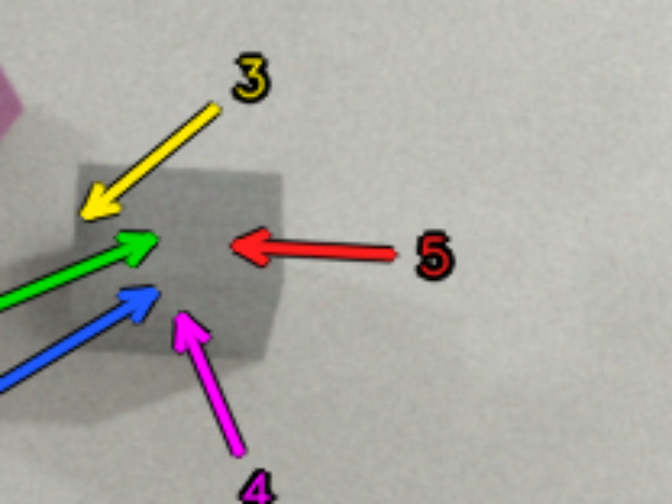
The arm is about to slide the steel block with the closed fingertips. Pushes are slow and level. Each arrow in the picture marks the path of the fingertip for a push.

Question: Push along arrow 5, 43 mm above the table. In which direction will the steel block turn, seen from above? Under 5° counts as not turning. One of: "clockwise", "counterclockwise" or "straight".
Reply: straight
